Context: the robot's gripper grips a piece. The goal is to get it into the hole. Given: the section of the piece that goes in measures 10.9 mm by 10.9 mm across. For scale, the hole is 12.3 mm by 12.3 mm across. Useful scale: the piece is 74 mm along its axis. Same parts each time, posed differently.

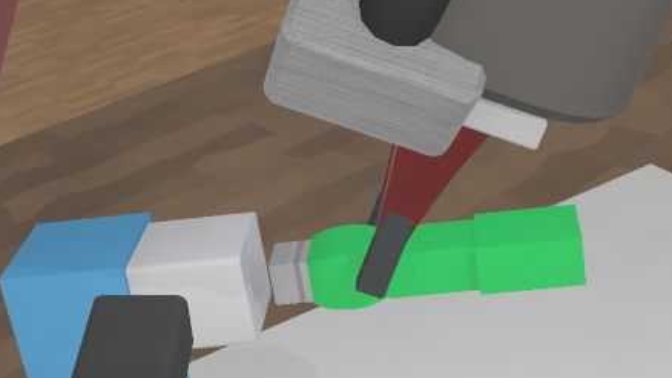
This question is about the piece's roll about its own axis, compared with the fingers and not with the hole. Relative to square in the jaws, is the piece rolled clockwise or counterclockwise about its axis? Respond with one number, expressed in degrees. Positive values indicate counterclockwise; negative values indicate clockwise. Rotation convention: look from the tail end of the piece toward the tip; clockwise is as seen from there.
0

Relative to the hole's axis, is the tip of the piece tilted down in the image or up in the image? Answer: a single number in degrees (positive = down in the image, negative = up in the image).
0

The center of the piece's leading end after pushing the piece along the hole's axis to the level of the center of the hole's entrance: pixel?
[256, 275]

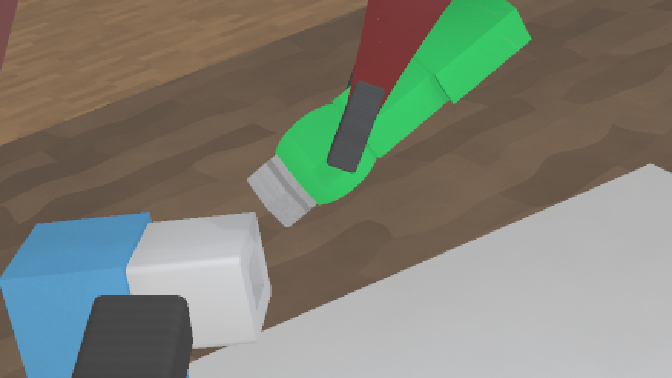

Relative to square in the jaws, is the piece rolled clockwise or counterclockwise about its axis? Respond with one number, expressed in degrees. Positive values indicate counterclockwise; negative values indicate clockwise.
+32

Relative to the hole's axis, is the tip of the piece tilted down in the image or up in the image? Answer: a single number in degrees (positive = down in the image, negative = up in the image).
+34

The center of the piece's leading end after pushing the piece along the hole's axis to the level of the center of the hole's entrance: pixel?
[241, 206]

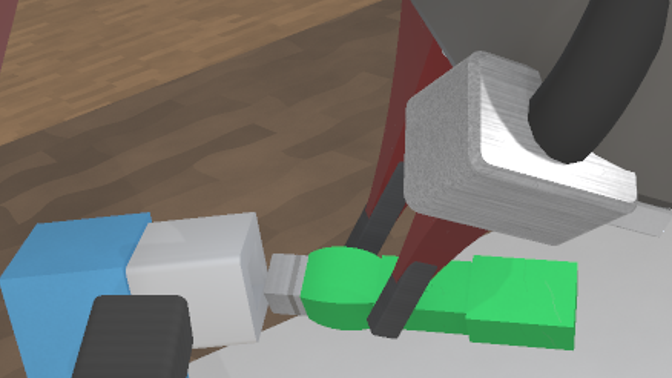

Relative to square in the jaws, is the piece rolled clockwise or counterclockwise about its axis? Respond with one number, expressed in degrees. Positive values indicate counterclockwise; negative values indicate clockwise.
+21

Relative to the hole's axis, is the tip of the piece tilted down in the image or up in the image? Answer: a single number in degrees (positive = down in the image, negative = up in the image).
-9

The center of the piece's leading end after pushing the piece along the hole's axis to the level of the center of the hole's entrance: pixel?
[260, 284]

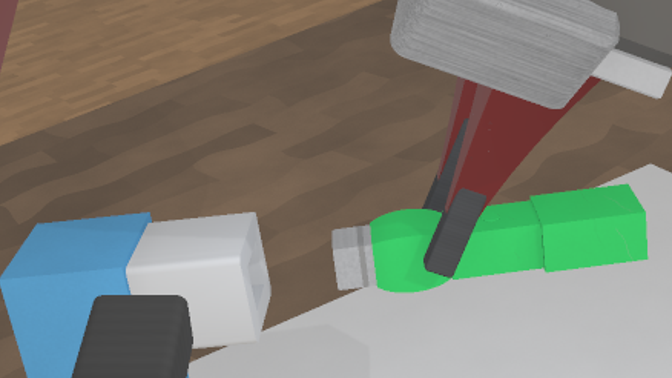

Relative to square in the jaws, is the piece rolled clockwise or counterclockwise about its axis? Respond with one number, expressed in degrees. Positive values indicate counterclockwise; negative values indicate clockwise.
0

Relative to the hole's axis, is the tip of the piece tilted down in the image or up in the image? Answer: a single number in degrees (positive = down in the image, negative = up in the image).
+2

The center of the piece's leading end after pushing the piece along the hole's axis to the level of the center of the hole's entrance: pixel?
[254, 267]

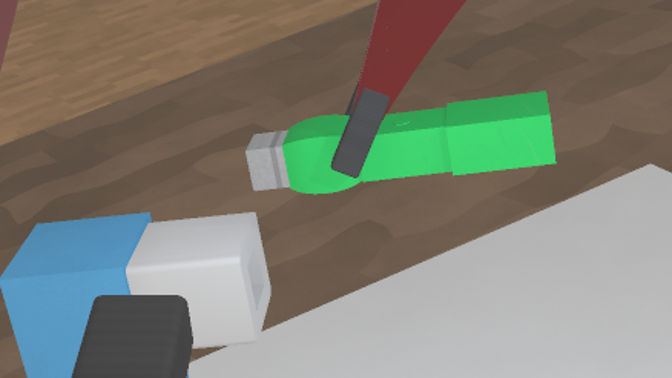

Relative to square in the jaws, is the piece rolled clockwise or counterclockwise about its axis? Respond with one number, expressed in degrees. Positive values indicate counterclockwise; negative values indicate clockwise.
0

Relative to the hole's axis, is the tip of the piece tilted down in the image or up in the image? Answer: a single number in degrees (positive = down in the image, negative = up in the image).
+1

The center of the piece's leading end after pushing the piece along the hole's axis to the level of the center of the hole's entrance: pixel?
[249, 162]

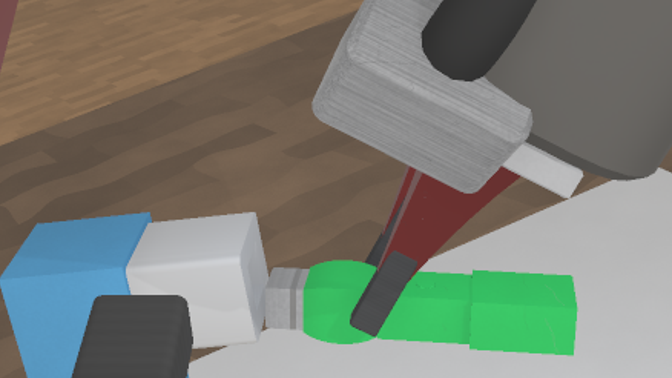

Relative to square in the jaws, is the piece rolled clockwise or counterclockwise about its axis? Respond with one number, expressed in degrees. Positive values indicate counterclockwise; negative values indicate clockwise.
0

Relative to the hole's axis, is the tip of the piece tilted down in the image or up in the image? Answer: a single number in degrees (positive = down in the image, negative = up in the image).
-9

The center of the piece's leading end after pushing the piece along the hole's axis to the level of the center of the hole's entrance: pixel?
[260, 298]

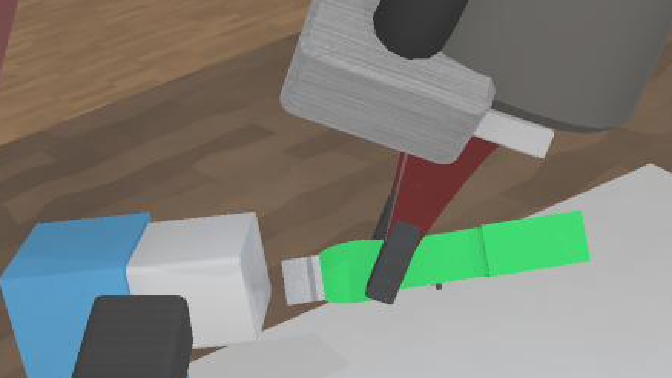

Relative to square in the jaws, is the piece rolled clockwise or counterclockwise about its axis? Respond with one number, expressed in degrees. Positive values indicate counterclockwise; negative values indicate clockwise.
-30

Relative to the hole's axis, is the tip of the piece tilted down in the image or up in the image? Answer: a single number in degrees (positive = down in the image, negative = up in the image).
+3

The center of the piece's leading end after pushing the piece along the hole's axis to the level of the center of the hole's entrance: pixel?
[261, 285]

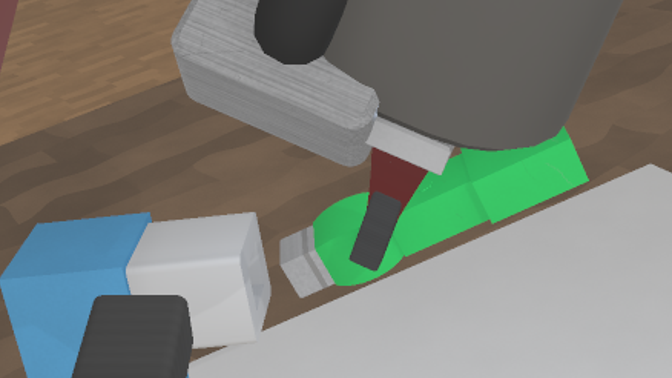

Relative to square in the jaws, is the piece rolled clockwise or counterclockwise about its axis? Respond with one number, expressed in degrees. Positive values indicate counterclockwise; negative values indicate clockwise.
+5

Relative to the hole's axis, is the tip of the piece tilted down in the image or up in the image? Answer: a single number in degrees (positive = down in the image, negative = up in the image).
+18

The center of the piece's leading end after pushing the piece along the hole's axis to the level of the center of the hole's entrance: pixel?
[254, 272]
